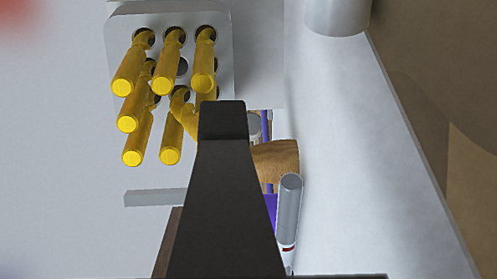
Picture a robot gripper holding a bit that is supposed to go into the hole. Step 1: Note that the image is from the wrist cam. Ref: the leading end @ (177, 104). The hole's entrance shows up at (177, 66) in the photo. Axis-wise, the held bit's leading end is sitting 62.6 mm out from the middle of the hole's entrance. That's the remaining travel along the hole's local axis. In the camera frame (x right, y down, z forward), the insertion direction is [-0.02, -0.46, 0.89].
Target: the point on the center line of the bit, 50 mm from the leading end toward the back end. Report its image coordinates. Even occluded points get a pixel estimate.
(195, 122)
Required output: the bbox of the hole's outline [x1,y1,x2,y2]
[167, 56, 188, 76]
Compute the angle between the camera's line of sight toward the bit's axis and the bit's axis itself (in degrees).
12 degrees
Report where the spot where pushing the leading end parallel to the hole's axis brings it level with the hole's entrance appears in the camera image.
(184, 64)
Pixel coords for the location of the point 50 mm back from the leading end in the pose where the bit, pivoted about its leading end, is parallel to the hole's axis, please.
(168, 150)
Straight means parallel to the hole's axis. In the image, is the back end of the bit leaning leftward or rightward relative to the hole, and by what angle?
Rightward, 10°
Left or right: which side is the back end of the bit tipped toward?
Right
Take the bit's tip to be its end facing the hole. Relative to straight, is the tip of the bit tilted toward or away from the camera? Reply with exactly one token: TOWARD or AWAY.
AWAY
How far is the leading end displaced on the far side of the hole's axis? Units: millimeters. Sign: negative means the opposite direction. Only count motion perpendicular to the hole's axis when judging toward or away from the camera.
-2.2
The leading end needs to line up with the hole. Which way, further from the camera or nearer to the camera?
Further
